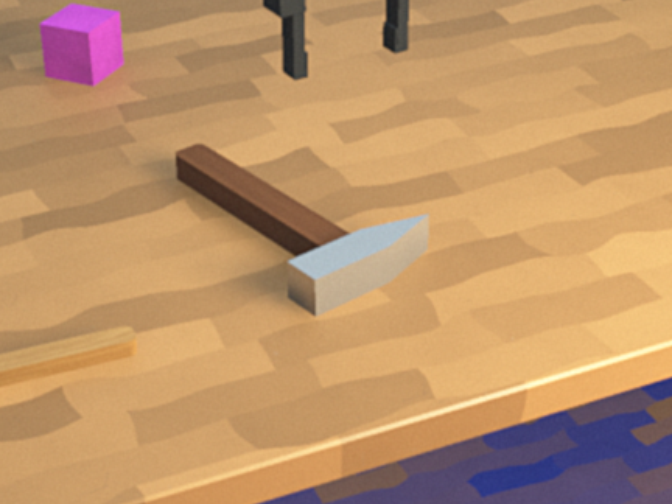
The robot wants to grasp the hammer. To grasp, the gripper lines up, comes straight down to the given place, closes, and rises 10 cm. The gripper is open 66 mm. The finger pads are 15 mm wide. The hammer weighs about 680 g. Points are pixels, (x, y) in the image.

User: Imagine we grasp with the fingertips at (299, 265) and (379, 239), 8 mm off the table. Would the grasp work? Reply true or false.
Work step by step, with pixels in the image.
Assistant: Way in: clear.
The fingers overlap it by 14 mm from their tips.
Width at the pads: 27 mm
Once gripped, the pads press on it head-on.
Weight: about 680 g
Center of mass: (344, 259), 18 mm horizontally from the middle of where it's gripped
The pads can hold that.
Answer: true
